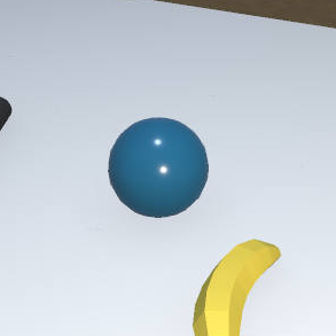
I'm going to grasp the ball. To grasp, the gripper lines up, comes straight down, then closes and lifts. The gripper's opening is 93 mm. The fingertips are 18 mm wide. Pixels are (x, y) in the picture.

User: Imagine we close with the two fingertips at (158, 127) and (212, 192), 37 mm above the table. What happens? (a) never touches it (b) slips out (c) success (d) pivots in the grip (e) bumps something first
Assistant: c
